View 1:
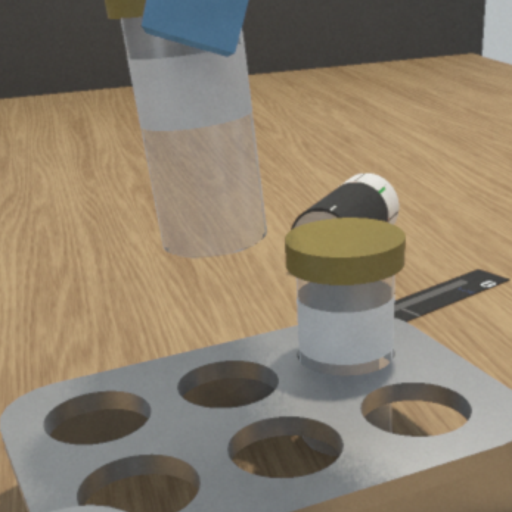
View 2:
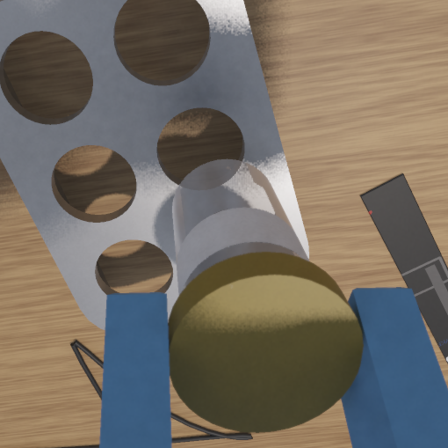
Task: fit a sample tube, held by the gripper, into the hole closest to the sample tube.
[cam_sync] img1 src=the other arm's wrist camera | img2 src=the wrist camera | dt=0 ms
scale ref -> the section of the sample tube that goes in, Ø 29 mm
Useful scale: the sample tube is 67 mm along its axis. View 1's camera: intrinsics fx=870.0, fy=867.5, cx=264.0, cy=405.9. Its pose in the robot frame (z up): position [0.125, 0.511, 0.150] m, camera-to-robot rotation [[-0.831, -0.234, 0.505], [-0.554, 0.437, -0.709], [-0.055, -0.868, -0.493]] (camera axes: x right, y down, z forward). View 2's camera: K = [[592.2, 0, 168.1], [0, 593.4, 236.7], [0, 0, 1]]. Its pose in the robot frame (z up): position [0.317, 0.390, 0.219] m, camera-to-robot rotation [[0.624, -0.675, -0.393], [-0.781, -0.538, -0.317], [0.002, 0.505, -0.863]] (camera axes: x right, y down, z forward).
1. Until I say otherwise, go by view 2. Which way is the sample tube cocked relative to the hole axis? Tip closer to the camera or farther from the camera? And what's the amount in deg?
Farther, 4°

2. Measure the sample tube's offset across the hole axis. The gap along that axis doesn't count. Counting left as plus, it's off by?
-4 mm

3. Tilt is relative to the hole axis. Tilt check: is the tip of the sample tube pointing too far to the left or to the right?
left
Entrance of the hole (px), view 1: [228, 383]
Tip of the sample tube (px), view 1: [215, 241]
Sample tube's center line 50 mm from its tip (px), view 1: [185, 47]
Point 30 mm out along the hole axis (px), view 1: [219, 288]
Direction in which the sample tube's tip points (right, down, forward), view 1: [0.12, 0.87, 0.47]
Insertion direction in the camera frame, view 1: [0.05, 0.87, 0.49]
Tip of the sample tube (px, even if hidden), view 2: [223, 207]
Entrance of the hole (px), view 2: [200, 150]
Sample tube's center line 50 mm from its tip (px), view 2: [250, 306]
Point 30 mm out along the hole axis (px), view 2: [205, 188]
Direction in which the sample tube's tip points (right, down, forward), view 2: [-0.03, -0.45, 0.89]
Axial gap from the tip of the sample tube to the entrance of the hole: 42 mm
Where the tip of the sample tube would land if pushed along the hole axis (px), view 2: [213, 150]
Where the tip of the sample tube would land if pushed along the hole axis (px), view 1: [227, 376]

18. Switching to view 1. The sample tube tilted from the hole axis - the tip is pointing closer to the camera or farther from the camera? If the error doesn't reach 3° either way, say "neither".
neither
